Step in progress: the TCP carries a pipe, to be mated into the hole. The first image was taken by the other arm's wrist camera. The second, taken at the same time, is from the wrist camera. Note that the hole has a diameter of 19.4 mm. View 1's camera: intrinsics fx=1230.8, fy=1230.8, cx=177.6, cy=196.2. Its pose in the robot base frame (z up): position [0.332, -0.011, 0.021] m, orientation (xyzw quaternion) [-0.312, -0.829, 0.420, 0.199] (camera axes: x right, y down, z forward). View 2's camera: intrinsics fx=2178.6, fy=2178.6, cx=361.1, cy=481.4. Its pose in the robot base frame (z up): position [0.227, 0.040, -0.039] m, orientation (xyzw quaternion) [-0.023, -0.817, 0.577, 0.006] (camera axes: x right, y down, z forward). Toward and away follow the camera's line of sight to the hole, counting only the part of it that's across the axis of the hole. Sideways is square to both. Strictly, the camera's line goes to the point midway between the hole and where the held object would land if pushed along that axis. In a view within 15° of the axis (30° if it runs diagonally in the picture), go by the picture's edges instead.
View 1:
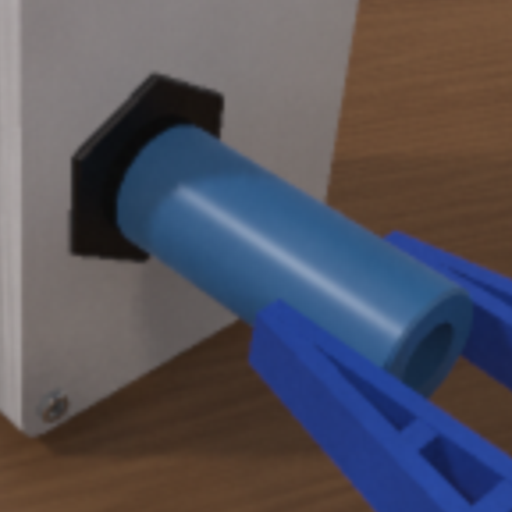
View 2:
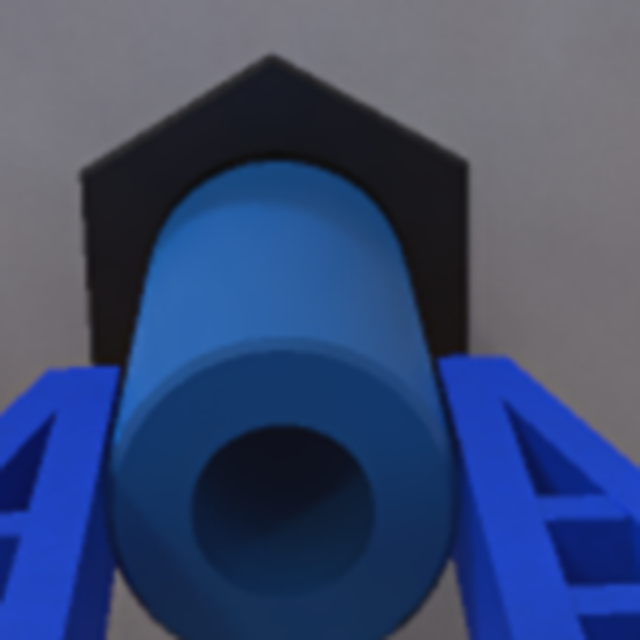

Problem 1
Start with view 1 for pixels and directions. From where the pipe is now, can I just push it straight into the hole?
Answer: Yes. It's lined up and straight, so push it straight in.
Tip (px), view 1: (166,185)
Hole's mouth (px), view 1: (152,175)
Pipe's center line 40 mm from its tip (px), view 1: (381,326)
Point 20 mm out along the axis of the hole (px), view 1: (250,239)
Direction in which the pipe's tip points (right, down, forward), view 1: [-0.68, -0.45, 0.58]
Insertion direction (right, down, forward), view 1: [-0.68, -0.45, 0.57]
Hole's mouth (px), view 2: (278,278)
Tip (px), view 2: (277,290)
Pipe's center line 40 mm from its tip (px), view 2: (281,467)
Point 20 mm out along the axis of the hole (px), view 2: (280,353)
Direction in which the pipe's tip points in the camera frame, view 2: [-0.04, -0.33, 0.94]
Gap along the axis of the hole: 3 mm
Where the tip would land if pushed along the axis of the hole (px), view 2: (277,280)
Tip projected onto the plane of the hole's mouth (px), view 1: (151,175)
